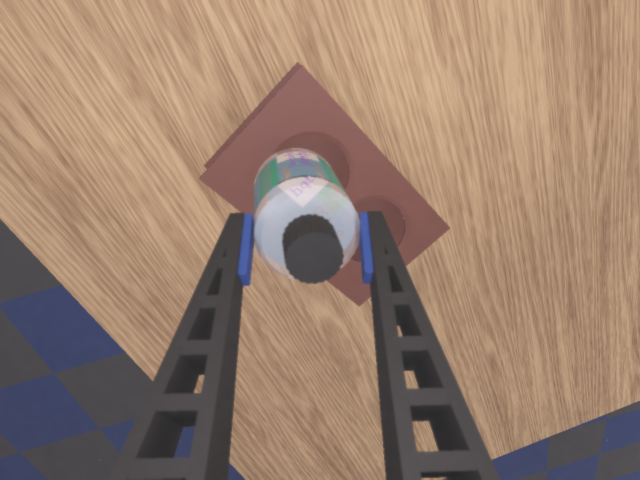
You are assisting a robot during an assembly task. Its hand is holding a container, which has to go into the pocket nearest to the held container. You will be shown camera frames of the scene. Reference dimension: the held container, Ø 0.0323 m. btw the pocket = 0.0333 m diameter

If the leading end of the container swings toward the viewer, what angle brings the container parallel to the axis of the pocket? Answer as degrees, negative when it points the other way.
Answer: 0
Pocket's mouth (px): x=311, y=175
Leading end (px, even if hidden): x=295, y=187
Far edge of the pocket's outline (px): x=322, y=209
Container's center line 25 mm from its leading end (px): x=302, y=212
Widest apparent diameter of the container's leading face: 71 px
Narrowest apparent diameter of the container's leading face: 67 px
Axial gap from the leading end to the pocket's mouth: 11.1 mm
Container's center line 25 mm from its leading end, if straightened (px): x=302, y=212
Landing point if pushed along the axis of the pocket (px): x=293, y=178
